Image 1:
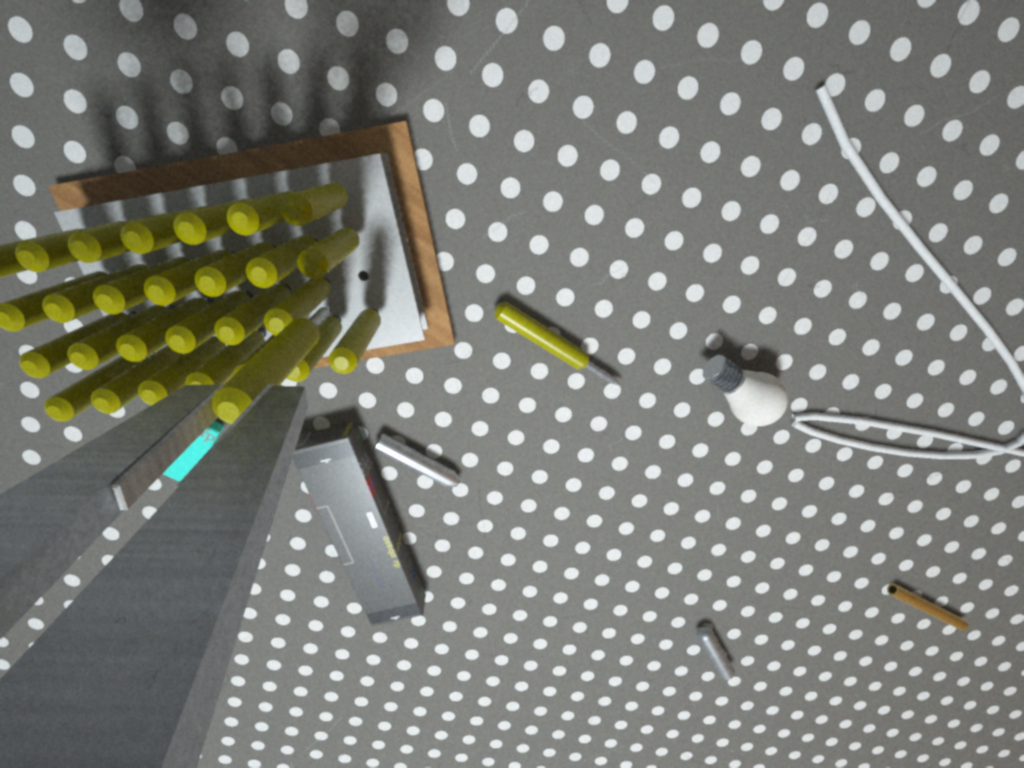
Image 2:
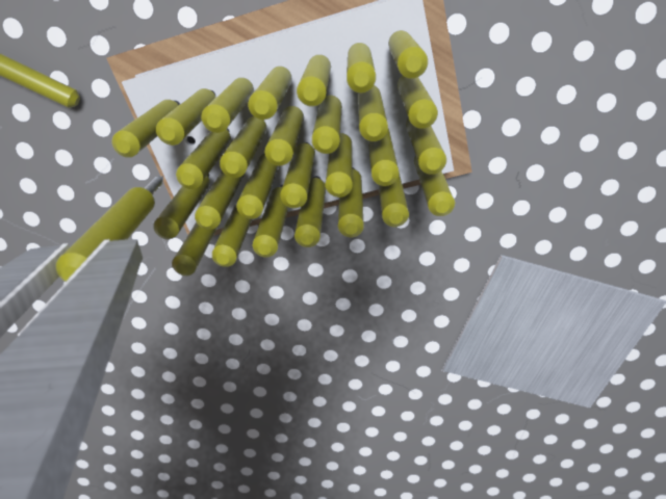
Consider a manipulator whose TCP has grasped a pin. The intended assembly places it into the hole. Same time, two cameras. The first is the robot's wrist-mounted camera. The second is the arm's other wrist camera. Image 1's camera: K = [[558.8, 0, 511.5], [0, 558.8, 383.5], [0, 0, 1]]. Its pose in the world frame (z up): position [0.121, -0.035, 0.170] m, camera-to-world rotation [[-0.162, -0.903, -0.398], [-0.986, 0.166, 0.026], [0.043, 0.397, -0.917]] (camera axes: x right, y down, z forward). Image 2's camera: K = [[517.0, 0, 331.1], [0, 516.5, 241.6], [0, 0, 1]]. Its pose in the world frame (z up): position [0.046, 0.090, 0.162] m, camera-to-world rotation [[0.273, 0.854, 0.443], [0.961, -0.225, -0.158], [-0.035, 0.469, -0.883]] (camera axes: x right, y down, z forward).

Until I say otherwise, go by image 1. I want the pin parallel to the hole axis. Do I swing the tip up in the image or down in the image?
Down
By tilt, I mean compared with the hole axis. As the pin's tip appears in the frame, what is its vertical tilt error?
Tip tilted up
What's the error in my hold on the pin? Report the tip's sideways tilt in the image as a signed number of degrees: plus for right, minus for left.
2°
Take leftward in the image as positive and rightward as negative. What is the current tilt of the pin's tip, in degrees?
-2°
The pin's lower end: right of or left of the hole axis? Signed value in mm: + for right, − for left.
-2
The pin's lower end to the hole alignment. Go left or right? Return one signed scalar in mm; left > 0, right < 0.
-2
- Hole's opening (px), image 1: x=363, y=275
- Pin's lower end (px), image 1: x=328, y=307
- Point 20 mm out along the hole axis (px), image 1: x=350, y=289
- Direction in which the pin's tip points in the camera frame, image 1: [0.00, -0.43, 0.90]
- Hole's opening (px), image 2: x=190, y=140
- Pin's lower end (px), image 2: x=162, y=176
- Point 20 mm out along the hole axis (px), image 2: x=174, y=157
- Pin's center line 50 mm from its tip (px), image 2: x=97, y=246
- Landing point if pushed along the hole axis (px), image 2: x=196, y=139
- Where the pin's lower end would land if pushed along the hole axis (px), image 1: x=357, y=276
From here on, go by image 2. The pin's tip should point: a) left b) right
b
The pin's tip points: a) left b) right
a
